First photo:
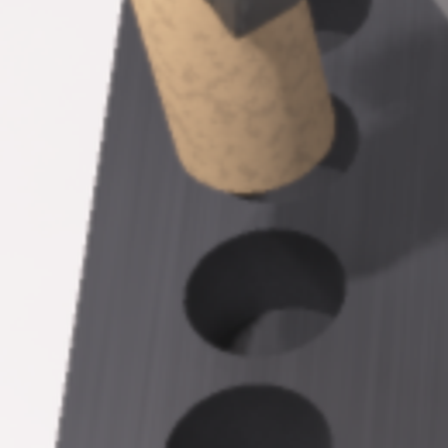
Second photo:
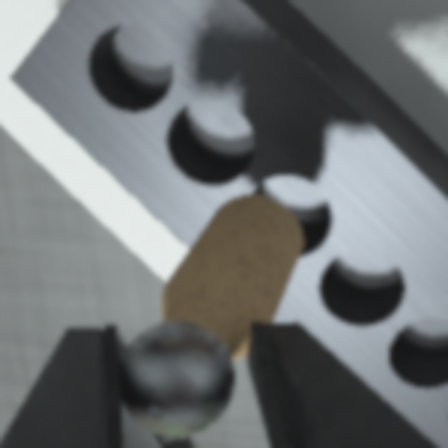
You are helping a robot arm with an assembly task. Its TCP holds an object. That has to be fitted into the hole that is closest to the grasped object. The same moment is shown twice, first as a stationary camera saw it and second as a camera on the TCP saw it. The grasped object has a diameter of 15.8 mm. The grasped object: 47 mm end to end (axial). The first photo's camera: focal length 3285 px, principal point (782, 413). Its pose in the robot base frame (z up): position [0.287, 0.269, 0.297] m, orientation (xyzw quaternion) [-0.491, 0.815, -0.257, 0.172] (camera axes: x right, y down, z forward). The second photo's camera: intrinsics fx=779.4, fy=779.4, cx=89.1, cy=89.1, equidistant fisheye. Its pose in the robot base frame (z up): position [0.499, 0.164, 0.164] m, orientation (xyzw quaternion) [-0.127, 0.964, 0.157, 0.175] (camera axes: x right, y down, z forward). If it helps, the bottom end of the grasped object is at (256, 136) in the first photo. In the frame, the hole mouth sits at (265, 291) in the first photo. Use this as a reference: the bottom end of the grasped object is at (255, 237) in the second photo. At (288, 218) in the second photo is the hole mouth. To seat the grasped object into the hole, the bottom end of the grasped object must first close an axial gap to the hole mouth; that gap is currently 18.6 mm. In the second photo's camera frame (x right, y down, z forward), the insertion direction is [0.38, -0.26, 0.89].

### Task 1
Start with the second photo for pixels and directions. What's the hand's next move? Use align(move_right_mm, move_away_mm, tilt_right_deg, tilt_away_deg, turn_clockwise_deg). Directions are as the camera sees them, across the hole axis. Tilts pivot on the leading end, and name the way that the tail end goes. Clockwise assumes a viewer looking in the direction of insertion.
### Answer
align(4.0, 3.6, 2, -1, 0)
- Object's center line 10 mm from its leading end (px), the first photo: (238, 66)
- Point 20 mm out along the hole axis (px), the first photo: (233, 166)
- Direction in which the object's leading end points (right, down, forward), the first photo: [0.06, 0.61, 0.79]
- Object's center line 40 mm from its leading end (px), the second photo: (177, 377)
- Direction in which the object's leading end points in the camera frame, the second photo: [0.41, -0.26, 0.87]
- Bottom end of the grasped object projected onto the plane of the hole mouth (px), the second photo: (274, 194)
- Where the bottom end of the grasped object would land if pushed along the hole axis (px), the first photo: (284, 253)
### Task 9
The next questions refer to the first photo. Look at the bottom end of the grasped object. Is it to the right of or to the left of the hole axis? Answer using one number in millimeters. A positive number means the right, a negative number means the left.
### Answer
+2.9
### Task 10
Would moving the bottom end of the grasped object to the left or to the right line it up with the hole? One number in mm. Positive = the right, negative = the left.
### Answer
-2.9
